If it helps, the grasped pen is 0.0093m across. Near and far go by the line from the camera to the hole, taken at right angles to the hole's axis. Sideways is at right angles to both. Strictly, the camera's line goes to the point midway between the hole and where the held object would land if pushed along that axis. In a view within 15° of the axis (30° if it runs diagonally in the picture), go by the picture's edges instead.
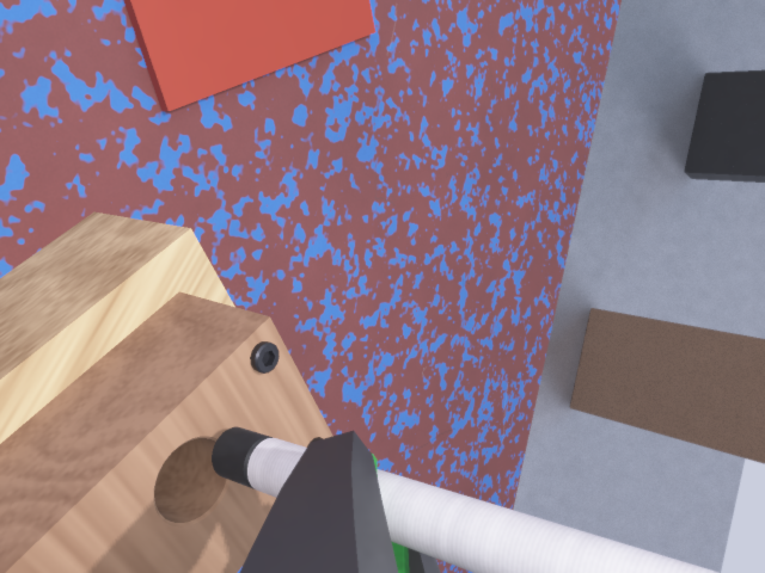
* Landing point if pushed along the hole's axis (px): x=221, y=447
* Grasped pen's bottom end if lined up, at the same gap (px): x=201, y=485

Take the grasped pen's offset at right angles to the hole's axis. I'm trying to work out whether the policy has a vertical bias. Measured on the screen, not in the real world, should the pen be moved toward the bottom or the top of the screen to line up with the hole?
Bottom

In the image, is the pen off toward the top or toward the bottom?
Top
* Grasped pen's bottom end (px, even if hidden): x=228, y=451
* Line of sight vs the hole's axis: 42.2 deg
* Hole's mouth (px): x=194, y=481
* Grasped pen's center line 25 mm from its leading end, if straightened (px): x=324, y=498
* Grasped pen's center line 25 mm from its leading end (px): x=329, y=485
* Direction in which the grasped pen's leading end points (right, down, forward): [-0.78, -0.08, 0.62]
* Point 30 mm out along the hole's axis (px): x=309, y=547
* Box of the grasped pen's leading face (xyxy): [212, 431, 243, 470]
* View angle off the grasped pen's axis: 43.2 deg

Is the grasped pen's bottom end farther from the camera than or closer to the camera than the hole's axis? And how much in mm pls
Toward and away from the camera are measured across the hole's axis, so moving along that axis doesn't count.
2 mm farther
